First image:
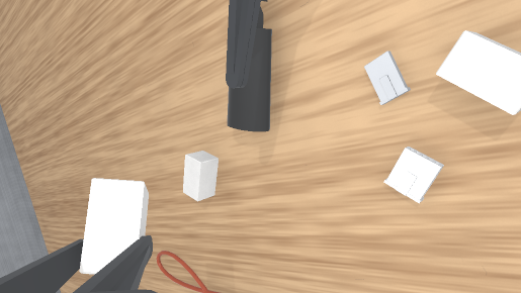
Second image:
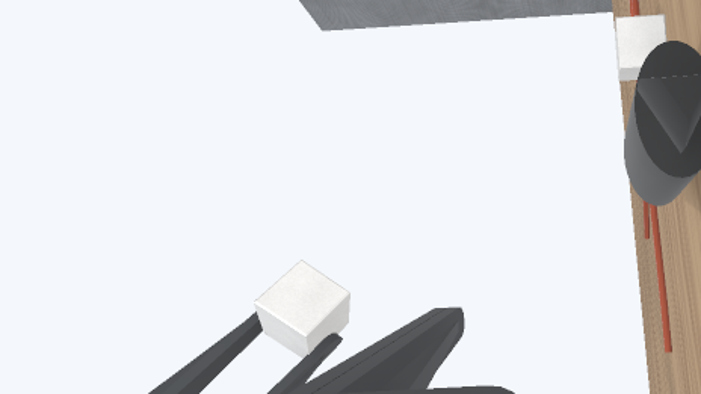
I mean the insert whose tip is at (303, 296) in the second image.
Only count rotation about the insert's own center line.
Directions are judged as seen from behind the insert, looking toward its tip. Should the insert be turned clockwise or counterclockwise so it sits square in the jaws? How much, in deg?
counterclockwise, 8.0°

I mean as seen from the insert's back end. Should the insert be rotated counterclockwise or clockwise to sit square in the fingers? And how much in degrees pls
counterclockwise, 8.0°

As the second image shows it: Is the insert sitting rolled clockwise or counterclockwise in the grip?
counterclockwise
